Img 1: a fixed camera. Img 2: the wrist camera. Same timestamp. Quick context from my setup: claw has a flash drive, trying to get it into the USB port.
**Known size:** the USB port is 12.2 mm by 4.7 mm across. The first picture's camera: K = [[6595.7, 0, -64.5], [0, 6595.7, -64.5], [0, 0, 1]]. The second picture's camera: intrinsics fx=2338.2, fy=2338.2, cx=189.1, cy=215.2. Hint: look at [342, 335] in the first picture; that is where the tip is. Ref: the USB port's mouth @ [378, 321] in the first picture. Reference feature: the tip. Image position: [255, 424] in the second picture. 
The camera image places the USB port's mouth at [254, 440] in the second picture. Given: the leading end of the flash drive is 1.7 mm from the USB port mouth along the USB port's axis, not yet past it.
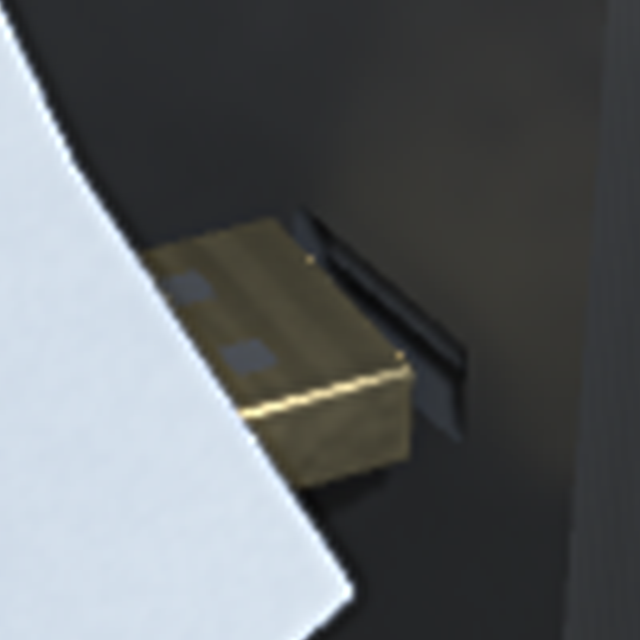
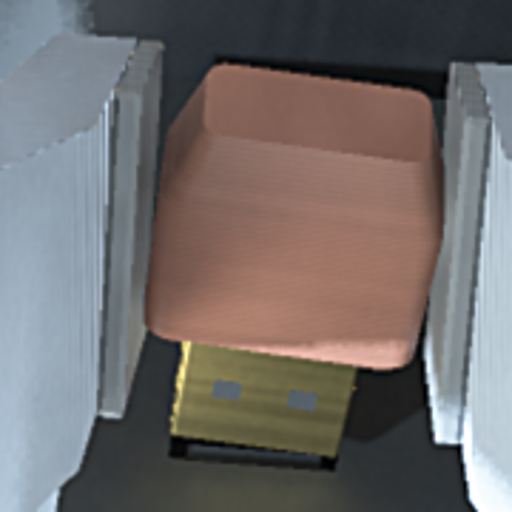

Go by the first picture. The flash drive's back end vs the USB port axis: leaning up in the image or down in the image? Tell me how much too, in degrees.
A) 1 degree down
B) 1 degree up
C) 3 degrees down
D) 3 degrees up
D
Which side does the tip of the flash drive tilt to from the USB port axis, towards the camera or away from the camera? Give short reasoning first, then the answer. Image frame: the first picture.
If it were straight, the flash drive would be seen about 62° from end-on
It's seen about 66° from end-on
Its back end leans 66 - 62 = 4° away from the camera, so its tip points towards the camera
So: towards
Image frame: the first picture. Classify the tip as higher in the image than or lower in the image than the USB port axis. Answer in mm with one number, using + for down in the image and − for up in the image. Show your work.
Tip at [342, 335], USB port at [378, 321]
Gap along the axis ≈ 1.7 mm
Pushed straight in, it lands at [377, 323]
Its miss has a component of 1.6 px down in the image
Scale that way ≈ 25.06 px/mm
Offset = 1.6 / 25.06 = 0.1 mm
So: +0.1
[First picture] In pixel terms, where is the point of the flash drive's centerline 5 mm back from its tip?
[231, 365]
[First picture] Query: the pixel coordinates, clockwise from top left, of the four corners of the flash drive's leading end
[274, 213], [417, 366], [412, 460], [270, 305]
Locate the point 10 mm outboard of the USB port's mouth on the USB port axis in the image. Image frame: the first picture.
[166, 393]
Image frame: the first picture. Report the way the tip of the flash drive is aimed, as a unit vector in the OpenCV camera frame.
[0.90, -0.22, 0.37]
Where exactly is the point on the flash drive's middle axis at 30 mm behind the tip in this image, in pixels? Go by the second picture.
[318, 114]
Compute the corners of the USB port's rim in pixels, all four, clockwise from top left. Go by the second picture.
[173, 409], [340, 422], [337, 472], [167, 458]
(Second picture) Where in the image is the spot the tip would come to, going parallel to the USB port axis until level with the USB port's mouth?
[254, 439]
